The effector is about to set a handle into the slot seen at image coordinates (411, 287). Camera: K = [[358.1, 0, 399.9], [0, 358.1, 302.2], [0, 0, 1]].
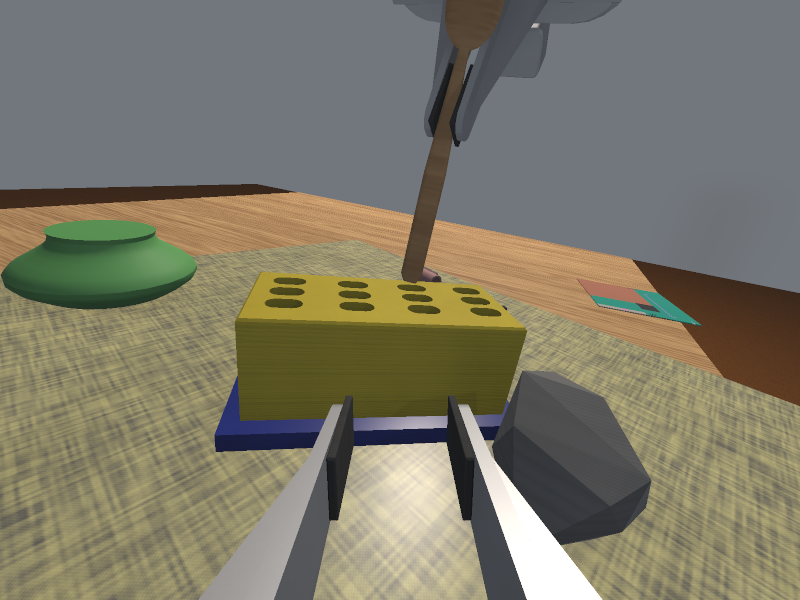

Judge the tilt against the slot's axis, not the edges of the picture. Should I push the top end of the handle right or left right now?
Left
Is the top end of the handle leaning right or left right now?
Right
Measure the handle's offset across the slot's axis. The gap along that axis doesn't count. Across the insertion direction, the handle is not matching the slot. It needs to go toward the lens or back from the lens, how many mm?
Toward the lens, 8 mm.
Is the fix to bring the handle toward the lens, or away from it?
Toward the lens, 8 mm.
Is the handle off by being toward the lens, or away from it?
Away from the lens, 8 mm.
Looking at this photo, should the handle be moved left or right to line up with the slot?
It should be moved right.
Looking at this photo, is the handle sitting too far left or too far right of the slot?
It's sitting too far left.
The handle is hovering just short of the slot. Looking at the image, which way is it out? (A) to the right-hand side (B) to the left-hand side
B
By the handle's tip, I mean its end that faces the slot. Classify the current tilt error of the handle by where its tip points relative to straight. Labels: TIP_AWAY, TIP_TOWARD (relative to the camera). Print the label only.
TIP_TOWARD
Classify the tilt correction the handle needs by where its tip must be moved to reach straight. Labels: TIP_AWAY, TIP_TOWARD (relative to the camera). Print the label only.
TIP_AWAY
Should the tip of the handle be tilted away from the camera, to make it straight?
Yes
